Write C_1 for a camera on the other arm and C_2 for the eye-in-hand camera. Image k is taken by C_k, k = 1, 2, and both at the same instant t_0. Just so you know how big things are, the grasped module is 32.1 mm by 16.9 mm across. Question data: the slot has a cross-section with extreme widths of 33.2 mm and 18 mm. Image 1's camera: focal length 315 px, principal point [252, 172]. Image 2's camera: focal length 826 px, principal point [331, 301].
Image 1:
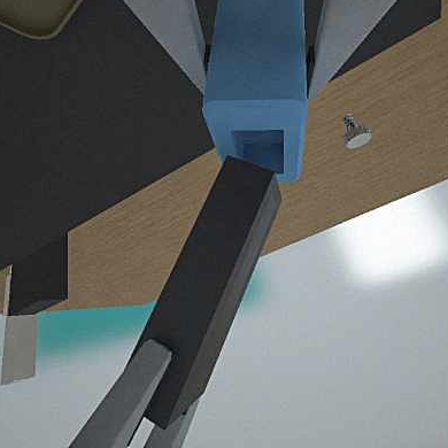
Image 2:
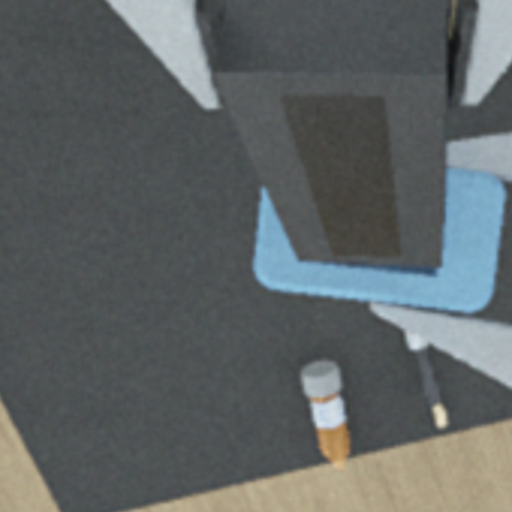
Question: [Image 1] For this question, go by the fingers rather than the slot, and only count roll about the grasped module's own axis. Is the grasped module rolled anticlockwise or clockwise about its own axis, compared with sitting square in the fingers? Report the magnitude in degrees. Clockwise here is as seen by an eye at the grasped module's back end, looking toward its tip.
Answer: Clockwise, 5 degrees
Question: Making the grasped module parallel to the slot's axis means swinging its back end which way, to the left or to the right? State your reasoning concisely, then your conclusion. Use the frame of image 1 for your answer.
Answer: Tip at [257, 179]
50 mm back along its center line: [198, 316]
If it were straight, that would be at [250, 332]
The difference has a component of 55.8 px to the left
At about 3.22 px/mm, that's 55.8 / 3.22 = 17.3 mm
Its back end leans asin(17.3 / 50) = 20° that way, so its tip points to the right
Answer: Right
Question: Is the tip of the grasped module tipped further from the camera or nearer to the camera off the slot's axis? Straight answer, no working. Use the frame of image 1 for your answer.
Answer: Nearer
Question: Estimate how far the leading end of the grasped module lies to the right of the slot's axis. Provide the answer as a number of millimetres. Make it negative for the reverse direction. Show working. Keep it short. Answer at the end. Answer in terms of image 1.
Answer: Tip at [257, 179], slot at [260, 154]
Gap along the axis ≈ 10.4 mm
Pushed straight in, it lands at [259, 154]
Its miss has a component of 1.0 px to the left
Scale that way ≈ 2.63 px/mm
Offset = 1.0 / 2.63 = 0.4 mm
Answer: -0.4
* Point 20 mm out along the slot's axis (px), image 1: [257, 204]
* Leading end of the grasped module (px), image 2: [372, 229]
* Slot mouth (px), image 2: [371, 231]
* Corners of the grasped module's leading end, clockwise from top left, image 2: [305, 192], [446, 197], [442, 268], [297, 261]
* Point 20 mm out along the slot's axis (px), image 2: [371, 230]
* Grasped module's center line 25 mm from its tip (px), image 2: [362, 179]
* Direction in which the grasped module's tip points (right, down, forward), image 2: [0.12, 0.31, 0.94]
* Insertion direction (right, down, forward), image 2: [0.05, -0.07, 1.00]
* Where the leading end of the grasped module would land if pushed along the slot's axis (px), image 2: [372, 230]
